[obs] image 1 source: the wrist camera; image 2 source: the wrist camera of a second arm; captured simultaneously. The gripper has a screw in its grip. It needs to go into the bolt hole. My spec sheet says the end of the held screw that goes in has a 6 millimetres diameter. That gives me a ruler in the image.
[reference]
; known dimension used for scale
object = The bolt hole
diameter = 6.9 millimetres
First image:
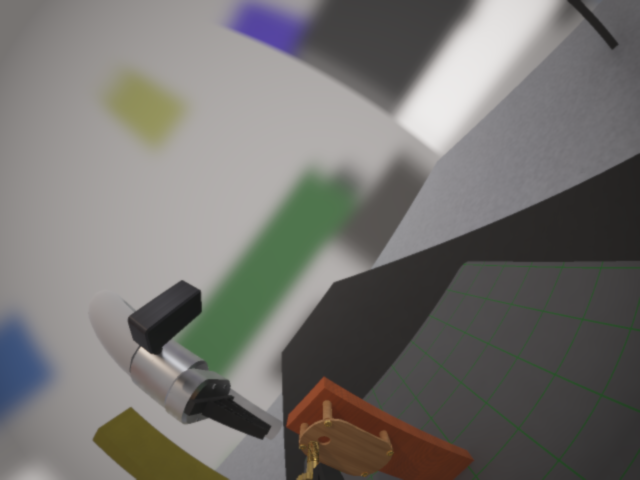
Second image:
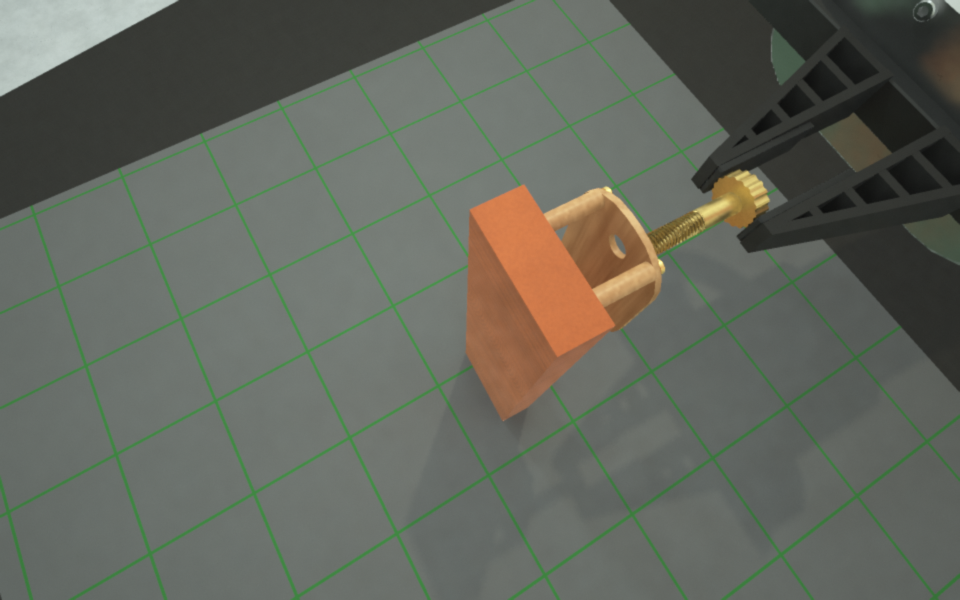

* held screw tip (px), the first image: [313, 444]
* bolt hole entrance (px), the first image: [324, 440]
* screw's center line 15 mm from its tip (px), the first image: [313, 462]
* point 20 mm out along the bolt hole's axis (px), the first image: [324, 465]
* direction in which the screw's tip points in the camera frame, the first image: [0.00, 0.03, 1.00]
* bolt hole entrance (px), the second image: [623, 243]
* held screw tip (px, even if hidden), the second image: [642, 249]
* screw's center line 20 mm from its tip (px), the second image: [707, 215]
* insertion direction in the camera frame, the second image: [-0.88, 0.44, -0.18]
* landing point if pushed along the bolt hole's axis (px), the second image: [637, 251]
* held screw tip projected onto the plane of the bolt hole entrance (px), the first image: [313, 442]

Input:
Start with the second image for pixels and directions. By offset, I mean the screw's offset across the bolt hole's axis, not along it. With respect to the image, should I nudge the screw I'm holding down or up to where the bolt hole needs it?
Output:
up

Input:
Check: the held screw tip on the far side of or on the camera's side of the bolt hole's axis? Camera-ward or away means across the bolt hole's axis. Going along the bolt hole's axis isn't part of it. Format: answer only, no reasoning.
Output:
camera's side

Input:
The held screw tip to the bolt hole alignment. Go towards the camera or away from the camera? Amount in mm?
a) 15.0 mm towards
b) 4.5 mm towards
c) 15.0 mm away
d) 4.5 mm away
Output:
d

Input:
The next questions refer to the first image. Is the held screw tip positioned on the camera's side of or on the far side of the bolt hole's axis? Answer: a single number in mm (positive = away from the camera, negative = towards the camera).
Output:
1.5

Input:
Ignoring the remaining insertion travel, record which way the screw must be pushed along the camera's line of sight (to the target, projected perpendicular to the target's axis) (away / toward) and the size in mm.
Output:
Toward, 1.5 mm
